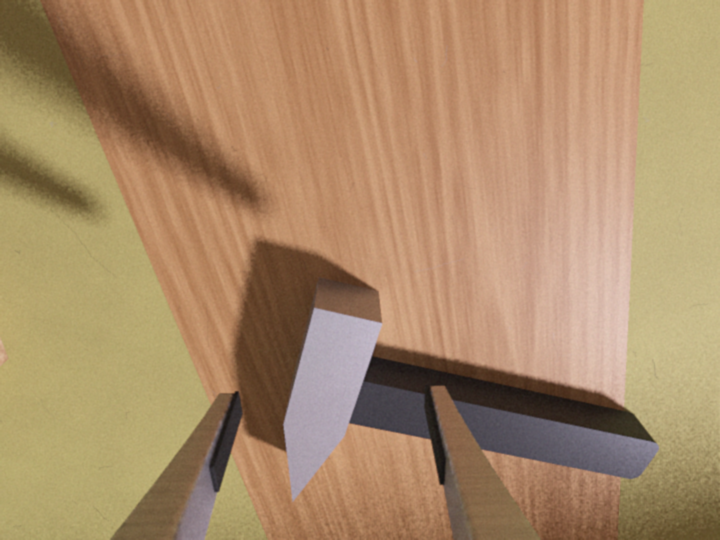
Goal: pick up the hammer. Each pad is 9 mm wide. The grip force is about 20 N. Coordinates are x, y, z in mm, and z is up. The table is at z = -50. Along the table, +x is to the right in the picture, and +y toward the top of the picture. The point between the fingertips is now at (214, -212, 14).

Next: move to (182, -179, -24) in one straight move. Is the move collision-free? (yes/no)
yes

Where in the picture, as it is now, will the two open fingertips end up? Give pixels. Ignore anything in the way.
(164, 261) and (325, 256)
